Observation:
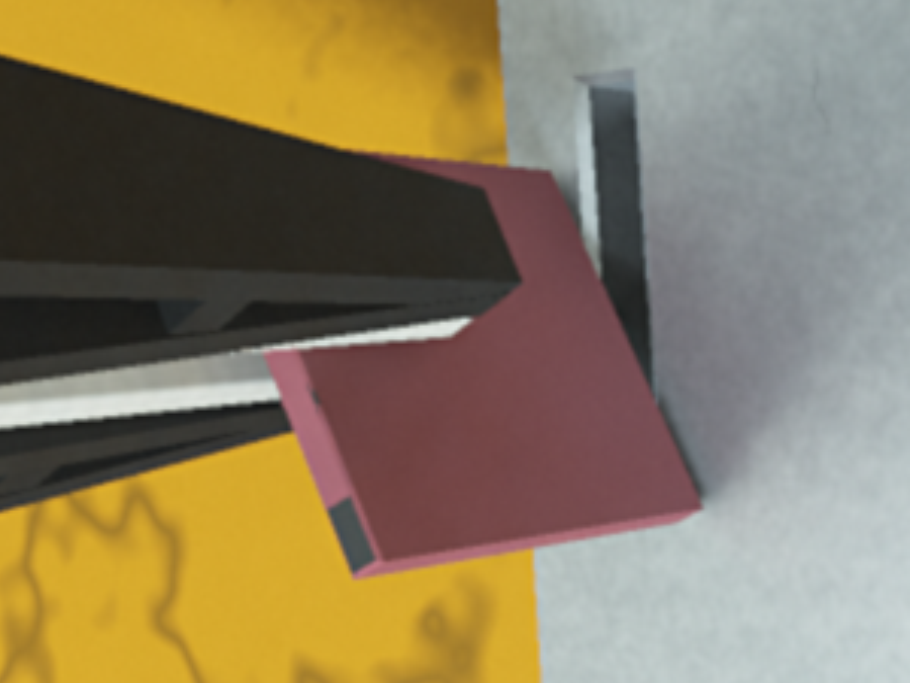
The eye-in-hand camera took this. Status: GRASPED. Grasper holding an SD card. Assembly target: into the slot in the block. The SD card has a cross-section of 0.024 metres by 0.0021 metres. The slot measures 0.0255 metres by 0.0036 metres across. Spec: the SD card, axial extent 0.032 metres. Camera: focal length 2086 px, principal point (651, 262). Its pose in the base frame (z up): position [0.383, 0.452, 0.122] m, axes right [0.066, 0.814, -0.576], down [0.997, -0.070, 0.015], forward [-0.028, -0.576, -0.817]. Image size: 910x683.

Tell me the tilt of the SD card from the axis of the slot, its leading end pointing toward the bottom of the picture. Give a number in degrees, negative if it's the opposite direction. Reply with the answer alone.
2

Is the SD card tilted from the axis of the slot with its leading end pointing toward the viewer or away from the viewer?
away

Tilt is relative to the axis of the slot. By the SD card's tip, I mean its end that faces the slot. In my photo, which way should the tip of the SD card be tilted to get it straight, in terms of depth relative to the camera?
Toward the camera

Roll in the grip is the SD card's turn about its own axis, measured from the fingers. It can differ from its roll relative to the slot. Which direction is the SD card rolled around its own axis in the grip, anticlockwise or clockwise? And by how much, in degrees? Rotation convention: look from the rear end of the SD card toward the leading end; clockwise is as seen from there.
0 degrees

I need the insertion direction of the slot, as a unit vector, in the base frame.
[0.00, 0.00, -1.00]

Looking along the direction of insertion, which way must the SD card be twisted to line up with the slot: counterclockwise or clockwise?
clockwise

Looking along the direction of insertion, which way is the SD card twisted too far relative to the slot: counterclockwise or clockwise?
counterclockwise

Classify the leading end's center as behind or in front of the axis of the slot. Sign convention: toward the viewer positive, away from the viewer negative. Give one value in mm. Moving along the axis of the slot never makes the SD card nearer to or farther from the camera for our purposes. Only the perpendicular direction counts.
0.2

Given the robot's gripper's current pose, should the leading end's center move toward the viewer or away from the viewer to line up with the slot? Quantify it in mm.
0.2 mm away

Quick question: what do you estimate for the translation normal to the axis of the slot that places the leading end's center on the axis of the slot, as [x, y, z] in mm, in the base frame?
[-3.9, -0.2, 0.0]
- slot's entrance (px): (617, 282)
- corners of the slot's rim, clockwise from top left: (581, 86), (627, 79), (653, 482), (607, 482)
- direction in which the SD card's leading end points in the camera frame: [0.51, 0.02, 0.86]
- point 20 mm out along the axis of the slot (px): (406, 290)
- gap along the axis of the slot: 1.0 mm
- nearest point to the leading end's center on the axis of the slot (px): (608, 282)
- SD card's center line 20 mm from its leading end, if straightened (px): (401, 360)
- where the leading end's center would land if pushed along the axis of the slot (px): (624, 342)
